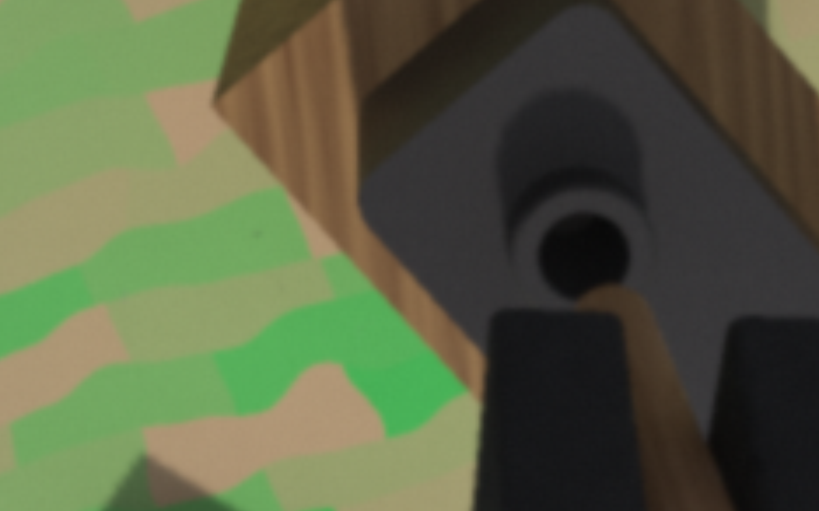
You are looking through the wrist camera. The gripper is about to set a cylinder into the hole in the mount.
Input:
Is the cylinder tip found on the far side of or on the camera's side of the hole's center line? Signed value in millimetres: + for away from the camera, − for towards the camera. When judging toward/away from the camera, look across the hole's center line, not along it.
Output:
-0.5

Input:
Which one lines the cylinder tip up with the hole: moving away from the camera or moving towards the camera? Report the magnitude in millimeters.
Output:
0.5 mm away
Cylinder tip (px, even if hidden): (611, 323)
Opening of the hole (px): (584, 256)
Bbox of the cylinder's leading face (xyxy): [576, 290, 645, 356]
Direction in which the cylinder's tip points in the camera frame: [-0.01, -0.15, 0.99]
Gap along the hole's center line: 16.9 mm
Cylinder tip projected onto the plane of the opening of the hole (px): (584, 249)
